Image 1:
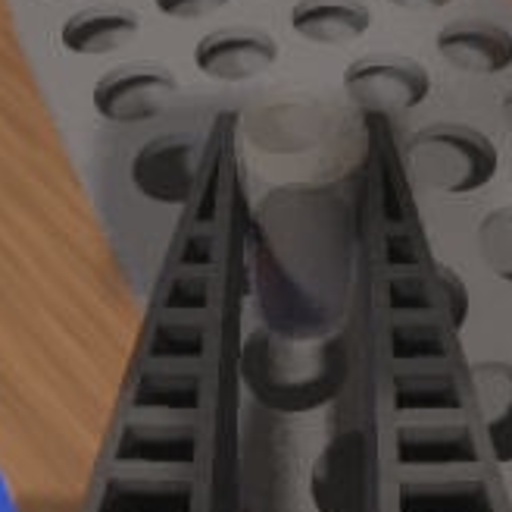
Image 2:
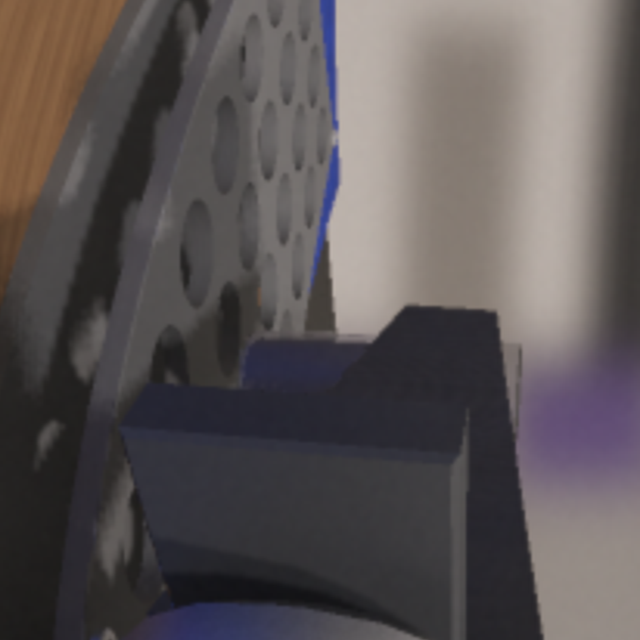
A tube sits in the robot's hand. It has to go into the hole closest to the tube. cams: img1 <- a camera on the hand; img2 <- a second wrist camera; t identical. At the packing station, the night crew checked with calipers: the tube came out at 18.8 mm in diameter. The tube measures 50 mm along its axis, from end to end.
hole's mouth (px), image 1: (294, 361)
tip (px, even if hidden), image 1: (302, 306)
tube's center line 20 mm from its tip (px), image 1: (301, 249)
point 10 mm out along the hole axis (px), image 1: (292, 337)
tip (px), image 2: (249, 380)
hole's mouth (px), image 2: (170, 385)
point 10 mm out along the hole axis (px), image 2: (221, 385)
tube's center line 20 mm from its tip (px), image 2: (354, 385)
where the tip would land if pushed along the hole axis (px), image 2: (178, 379)
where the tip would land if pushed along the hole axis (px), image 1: (303, 342)

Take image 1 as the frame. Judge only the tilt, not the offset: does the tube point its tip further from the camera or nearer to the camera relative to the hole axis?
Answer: further

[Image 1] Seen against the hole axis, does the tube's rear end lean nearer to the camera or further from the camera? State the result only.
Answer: nearer

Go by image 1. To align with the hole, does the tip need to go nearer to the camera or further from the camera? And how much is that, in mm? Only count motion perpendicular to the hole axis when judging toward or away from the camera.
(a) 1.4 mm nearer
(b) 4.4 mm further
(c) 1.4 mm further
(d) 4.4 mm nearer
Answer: d

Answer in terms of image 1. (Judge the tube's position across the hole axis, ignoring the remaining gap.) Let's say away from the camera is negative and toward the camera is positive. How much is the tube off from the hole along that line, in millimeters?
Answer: -4.4 mm

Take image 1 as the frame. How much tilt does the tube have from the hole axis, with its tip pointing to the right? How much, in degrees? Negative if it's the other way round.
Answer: -1

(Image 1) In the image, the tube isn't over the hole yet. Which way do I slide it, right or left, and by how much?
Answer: Left, 2.1 mm

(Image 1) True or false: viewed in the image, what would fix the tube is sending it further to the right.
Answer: False

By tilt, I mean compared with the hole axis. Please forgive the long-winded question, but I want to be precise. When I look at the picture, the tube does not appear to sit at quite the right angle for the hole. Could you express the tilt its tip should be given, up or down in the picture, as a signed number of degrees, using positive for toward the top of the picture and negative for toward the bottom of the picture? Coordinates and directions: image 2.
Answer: -2°

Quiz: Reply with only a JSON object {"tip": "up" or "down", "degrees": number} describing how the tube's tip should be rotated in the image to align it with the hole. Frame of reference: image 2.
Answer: {"tip": "down", "degrees": 2}
